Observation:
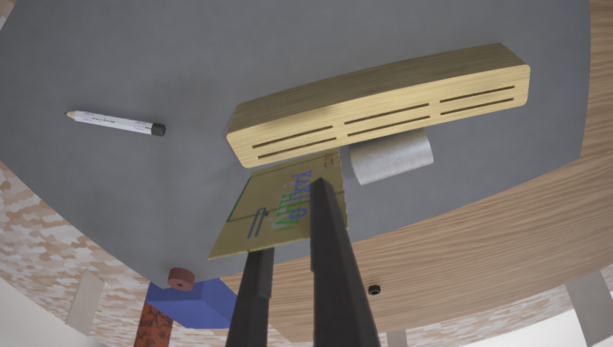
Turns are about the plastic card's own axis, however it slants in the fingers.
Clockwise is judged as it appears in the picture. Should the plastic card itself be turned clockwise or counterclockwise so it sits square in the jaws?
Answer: counterclockwise
